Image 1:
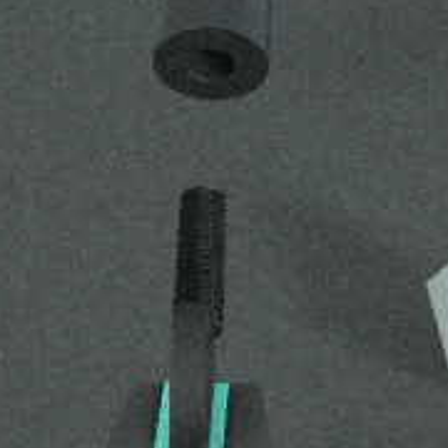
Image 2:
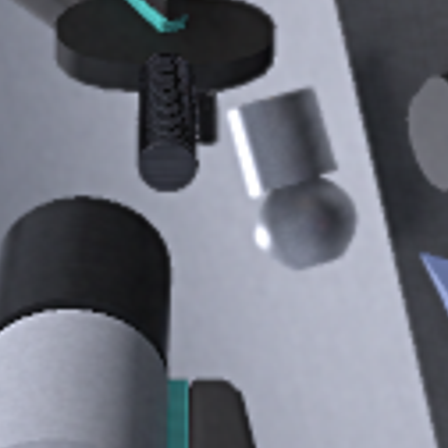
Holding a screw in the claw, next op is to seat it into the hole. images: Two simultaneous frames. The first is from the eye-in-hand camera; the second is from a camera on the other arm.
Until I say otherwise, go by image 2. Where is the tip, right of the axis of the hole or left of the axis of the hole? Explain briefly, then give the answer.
Tip at (167, 167), hole at (83, 270)
Gap along the axis ≈ 20.6 mm
Pushed straight in, it lands at (164, 268)
Its miss has a component of 80.4 px right
Scale that way ≈ 8.78 px/mm
Offset = 80.4 / 8.78 = 9.2 mm
So: Right
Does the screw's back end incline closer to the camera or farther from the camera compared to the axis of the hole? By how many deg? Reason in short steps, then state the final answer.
Tip at (167, 167)
30 mm back along its center line: (166, 56)
If it were straight, that would be at (171, 52)
The difference has a component of 4.3 px farther from the camera
At about 6.05 px/mm, that's 4.3 / 6.05 = 0.7 mm
Its back end leans asin(0.7 / 30) = 1° that way, so its tip points closer to the camera
So: Farther, 1°
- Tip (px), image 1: (203, 196)
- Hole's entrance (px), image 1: (211, 65)
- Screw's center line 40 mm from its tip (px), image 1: (193, 435)
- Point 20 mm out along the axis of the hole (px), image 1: (204, 163)
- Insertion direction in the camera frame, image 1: [0.00, -0.77, 0.63]
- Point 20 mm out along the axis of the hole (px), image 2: (94, 172)
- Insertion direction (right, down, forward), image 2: [0.05, 0.38, -0.92]
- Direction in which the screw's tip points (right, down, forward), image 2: [0.08, 0.36, -0.93]
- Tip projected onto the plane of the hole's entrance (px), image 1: (210, 97)
